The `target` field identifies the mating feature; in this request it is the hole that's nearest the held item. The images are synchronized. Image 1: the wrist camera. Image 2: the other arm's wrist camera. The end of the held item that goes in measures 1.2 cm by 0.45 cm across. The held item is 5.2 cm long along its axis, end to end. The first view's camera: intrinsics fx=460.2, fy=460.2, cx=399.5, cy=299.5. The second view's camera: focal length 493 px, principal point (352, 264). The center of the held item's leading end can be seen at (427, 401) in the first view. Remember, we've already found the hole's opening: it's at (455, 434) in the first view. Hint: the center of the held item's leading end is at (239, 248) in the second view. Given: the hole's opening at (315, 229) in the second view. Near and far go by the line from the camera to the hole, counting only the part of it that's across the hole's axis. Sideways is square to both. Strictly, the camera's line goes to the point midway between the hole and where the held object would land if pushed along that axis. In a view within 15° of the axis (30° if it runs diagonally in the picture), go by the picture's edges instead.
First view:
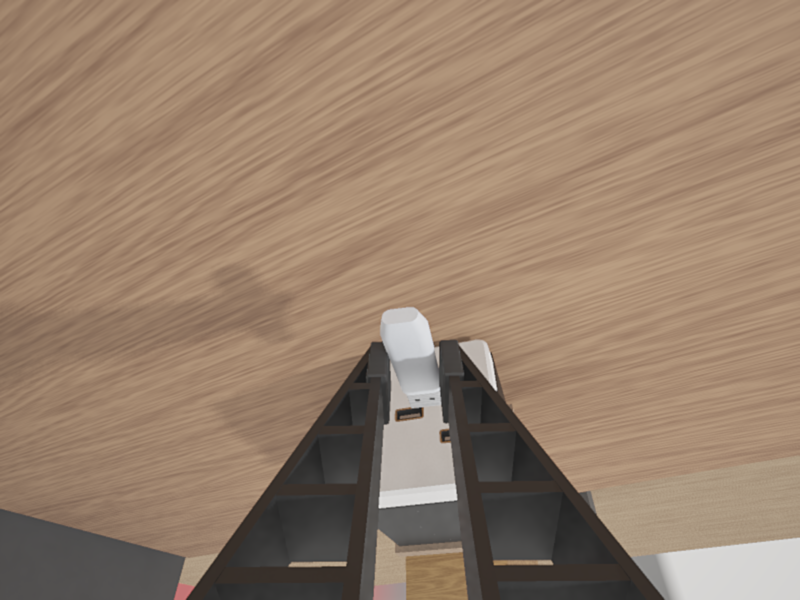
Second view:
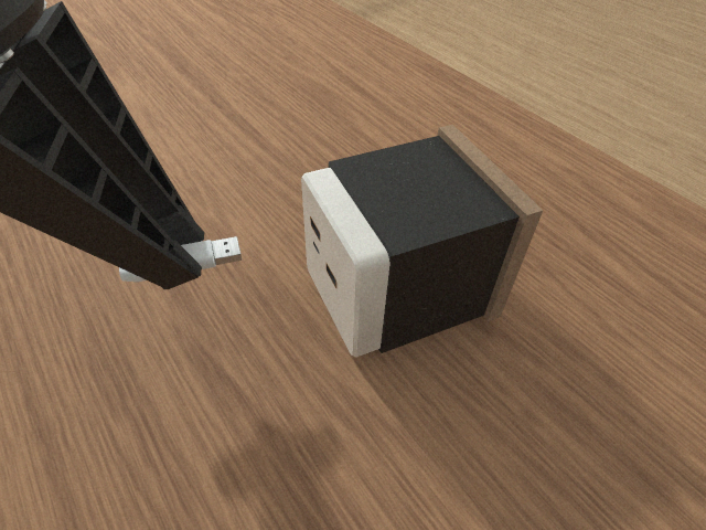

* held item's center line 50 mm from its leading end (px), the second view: (126, 269)
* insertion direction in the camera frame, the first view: [0.30, 0.63, 0.72]
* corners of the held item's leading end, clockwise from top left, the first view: (411, 397), (442, 394), (443, 405), (411, 408)
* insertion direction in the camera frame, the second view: [0.91, -0.28, 0.29]
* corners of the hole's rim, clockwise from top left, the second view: (310, 217), (319, 233), (320, 240), (311, 224)
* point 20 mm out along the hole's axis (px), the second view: (276, 239)
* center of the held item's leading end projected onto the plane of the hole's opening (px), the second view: (317, 226)
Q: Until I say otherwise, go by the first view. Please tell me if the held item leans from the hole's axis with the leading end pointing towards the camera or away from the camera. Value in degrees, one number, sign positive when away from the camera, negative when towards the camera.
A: 3
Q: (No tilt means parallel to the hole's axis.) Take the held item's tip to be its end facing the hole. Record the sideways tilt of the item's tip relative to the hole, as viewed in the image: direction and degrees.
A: Left, 6°
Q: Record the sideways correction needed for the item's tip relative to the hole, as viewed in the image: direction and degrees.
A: Right, 6°
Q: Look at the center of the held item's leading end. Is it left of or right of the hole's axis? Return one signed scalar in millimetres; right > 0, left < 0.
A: -3.8
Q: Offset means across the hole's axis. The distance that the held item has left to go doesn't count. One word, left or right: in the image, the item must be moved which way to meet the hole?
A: right
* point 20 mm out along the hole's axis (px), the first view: (444, 413)
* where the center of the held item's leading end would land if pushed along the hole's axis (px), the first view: (450, 443)
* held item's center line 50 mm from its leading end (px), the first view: (401, 320)
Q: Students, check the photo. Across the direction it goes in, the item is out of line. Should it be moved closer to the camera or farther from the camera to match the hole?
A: Farther
